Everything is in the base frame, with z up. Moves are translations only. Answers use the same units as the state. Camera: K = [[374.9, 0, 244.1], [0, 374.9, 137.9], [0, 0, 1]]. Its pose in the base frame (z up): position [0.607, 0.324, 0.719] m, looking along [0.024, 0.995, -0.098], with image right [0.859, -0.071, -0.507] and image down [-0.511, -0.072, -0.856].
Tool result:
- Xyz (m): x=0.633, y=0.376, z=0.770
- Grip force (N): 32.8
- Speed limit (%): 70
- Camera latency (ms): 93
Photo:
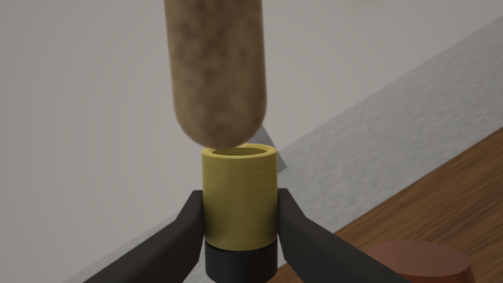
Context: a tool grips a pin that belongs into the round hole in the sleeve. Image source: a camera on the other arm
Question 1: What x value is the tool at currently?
0.633
